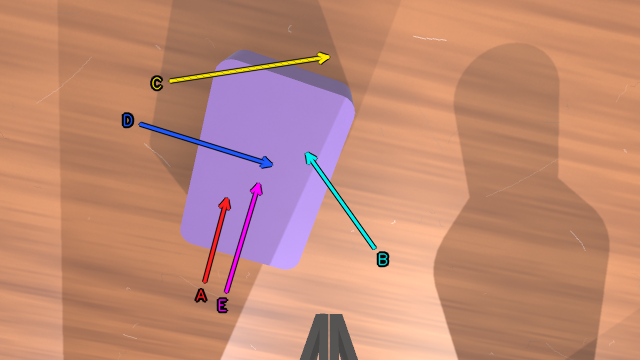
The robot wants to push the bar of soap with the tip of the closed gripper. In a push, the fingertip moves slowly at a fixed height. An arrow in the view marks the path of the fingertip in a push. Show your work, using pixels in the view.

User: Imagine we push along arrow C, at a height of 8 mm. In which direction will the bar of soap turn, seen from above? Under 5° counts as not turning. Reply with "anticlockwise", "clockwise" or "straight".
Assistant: Center of mass: (265, 164)
Path: (170, 80) to (327, 57)
Looking along the push, its line passes 41 mm left of the center of mass.
Pushing on the left turns it clockwise.
Answer: clockwise
